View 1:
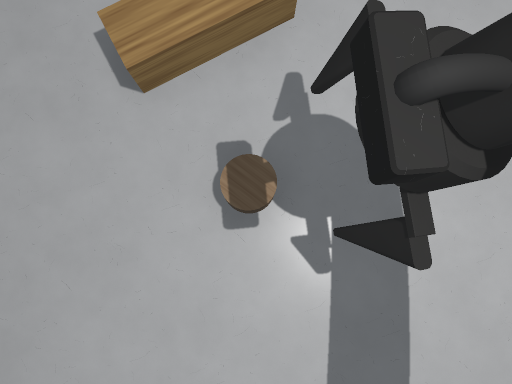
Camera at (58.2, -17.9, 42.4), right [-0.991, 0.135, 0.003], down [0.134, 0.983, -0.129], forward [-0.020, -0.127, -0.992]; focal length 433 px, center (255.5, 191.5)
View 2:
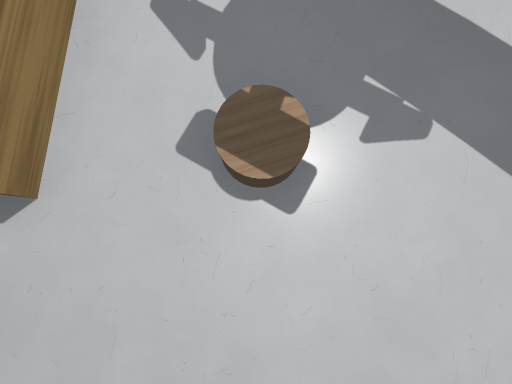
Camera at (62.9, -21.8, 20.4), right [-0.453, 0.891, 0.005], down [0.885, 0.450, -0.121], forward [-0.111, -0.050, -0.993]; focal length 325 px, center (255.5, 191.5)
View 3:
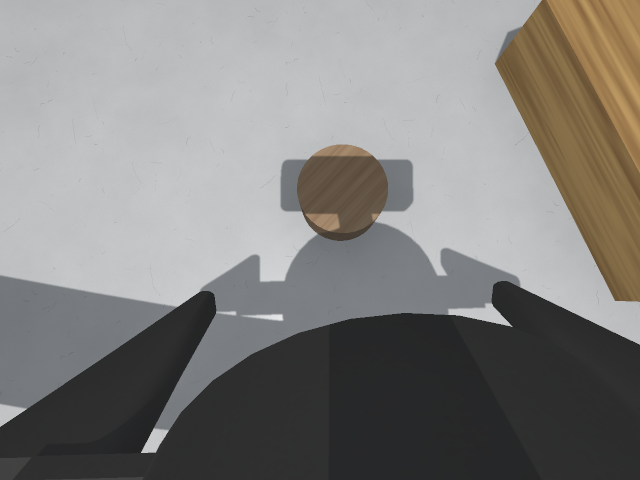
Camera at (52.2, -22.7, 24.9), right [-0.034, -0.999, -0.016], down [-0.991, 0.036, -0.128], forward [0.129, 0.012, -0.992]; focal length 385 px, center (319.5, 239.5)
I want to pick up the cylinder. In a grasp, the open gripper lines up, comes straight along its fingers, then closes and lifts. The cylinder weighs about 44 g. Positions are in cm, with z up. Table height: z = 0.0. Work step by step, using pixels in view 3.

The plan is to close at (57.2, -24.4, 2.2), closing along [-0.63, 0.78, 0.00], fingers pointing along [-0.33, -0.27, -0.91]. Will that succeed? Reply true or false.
Open fingertips: (284, 261) and (414, 149)
Their height above the table: 2.2 cm
Way in: clear.
The fingers overlap it by 1.7 cm from their tips.
Width at the pads: 5.1 cm
Once gripped, the pads press on it head-on.
Weight: about 44 g
Center of mass: (341, 195)
The pads can hold that.
Answer: true
